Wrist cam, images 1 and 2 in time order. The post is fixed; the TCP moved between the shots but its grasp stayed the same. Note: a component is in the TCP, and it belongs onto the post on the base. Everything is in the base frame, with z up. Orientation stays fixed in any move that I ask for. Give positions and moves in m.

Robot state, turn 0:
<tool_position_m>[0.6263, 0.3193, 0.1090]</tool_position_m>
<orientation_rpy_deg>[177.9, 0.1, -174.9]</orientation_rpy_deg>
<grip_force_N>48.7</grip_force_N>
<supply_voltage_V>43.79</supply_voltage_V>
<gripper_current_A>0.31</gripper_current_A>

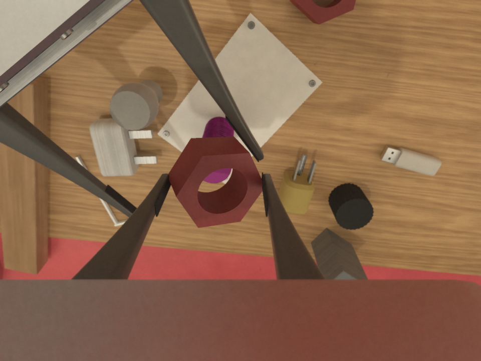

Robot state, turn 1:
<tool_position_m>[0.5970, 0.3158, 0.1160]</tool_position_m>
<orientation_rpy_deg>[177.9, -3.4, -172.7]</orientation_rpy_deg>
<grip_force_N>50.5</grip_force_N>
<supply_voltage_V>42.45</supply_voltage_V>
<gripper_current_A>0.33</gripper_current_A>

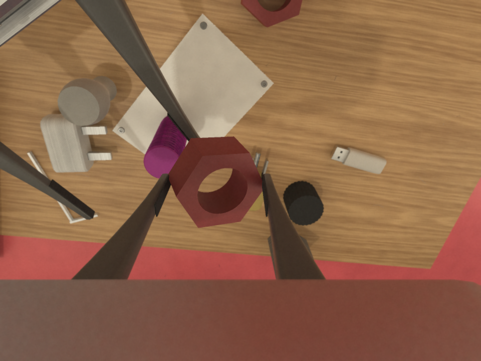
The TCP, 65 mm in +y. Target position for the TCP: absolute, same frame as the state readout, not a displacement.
[0.5970, 0.3808, 0.1160]
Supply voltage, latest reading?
42.45 V
